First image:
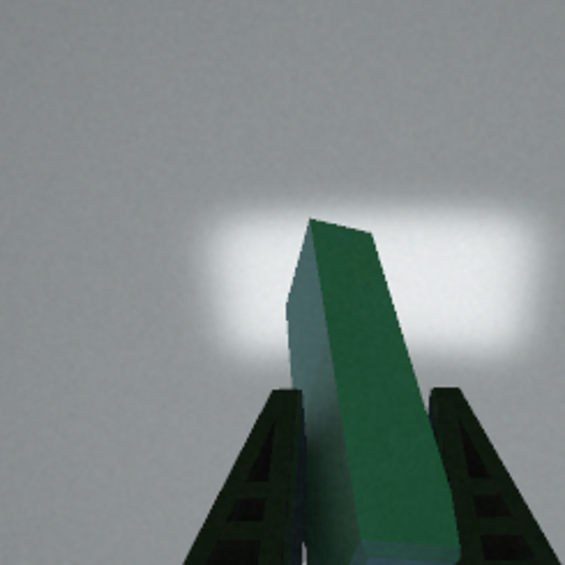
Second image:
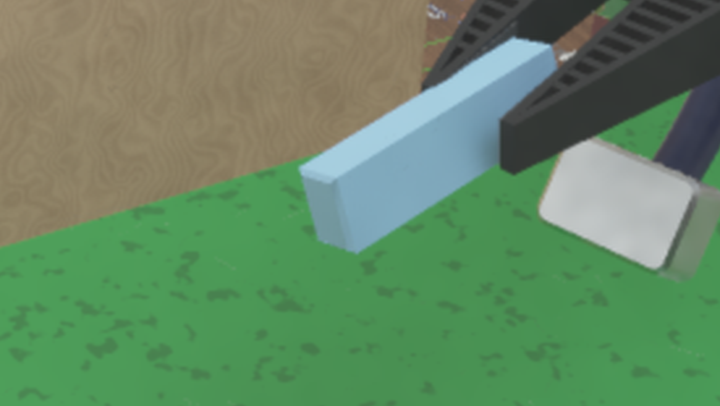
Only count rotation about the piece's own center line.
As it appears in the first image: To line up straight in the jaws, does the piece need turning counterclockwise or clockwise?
Counterclockwise
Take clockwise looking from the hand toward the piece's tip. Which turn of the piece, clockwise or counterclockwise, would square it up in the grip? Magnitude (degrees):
Counterclockwise, 17.4°
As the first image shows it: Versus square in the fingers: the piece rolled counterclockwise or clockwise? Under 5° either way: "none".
Clockwise
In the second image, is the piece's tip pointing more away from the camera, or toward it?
Toward
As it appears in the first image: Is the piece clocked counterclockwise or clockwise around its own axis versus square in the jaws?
Clockwise
